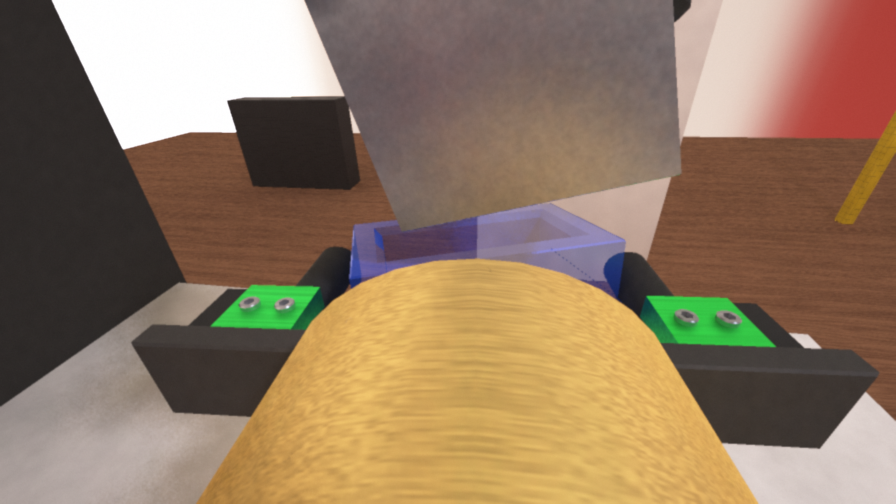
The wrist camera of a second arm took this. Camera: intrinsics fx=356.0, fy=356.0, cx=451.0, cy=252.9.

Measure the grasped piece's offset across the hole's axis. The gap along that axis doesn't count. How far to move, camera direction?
20 mm away from the camera.
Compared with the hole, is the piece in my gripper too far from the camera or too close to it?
It's too close to the camera.
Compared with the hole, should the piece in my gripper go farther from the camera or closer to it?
It should go farther from the camera.
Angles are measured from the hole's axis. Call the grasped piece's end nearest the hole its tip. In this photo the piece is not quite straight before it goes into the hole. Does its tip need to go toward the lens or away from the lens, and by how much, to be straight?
Toward the lens, 5°
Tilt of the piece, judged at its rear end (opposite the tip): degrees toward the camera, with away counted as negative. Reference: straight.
5°
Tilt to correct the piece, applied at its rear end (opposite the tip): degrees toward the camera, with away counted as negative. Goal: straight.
-5°
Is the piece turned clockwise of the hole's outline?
Yes.
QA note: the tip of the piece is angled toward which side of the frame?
Right
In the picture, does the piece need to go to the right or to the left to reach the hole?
It needs to go to the left.
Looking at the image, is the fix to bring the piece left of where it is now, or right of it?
The fix is to bring it left.
